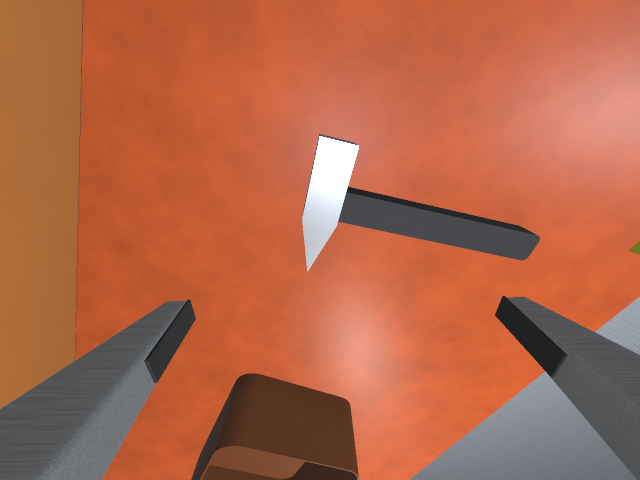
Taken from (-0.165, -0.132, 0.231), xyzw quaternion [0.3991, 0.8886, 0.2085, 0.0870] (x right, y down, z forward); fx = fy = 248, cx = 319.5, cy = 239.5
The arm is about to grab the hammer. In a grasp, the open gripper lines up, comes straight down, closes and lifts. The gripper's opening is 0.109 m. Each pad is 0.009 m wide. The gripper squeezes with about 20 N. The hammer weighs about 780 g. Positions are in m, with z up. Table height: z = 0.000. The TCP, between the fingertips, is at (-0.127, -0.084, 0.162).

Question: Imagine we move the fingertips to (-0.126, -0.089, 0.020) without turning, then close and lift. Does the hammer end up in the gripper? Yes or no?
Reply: Yes

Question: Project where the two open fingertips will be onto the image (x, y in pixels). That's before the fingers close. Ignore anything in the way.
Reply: (261, 193) and (386, 192)

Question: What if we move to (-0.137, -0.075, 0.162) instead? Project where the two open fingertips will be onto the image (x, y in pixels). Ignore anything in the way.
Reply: (231, 305) and (537, 302)

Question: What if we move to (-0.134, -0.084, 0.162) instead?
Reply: (203, 296) and (516, 293)

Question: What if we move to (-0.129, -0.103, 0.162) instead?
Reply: (145, 275) and (474, 271)

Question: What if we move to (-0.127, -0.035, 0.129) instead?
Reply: (303, 313) and (506, 310)
